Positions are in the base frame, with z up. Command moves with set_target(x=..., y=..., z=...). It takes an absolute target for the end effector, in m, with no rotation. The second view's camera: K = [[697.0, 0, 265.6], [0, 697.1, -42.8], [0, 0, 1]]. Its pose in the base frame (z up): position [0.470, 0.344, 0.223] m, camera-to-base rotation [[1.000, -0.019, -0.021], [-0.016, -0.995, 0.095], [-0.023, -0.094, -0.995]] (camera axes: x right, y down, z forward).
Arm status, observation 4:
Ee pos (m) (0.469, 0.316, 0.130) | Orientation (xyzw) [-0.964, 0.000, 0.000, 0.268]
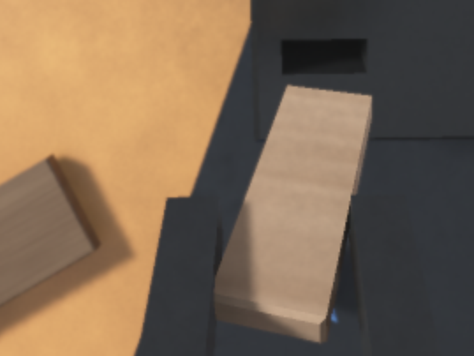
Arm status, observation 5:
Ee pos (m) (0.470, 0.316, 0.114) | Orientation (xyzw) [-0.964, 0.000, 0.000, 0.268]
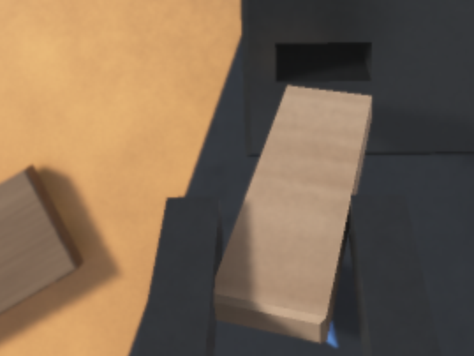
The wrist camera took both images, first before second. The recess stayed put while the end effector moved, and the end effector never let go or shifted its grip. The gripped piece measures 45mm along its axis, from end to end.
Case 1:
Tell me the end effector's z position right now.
0.114
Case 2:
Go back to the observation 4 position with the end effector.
set_target(x=0.469, y=0.316, z=0.130)
